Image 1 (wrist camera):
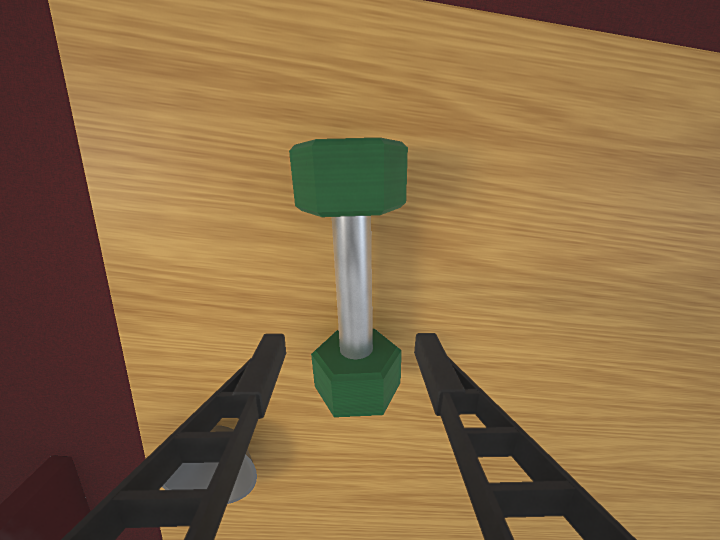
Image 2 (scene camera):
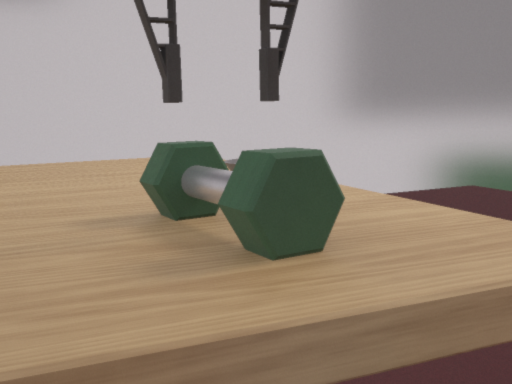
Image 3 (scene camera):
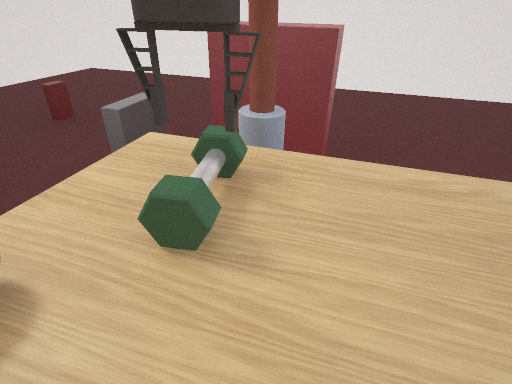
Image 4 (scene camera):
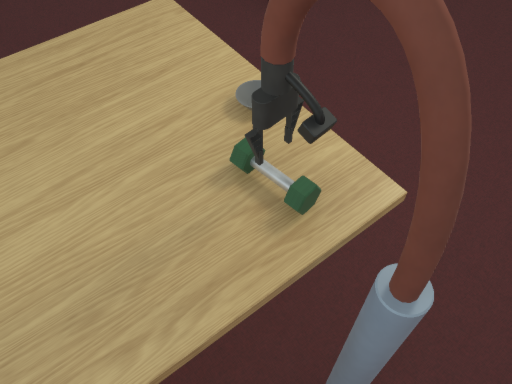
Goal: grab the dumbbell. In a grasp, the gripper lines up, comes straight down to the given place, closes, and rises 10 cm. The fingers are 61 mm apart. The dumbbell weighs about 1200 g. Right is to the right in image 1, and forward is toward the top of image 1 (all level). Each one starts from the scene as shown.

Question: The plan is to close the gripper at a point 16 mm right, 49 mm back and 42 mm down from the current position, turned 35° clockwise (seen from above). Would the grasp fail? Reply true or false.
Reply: true

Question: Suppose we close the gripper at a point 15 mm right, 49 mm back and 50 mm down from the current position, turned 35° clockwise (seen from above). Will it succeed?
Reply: No.

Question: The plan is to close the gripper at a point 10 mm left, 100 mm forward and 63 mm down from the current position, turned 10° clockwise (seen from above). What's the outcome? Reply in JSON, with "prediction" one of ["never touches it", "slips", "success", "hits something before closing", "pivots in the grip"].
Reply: {"prediction": "hits something before closing"}

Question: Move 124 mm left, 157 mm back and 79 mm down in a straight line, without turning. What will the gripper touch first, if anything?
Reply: The dumbbell

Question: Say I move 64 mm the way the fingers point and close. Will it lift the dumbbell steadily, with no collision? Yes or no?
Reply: Yes

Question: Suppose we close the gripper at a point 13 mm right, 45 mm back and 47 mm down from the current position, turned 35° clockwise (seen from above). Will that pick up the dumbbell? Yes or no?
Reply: No
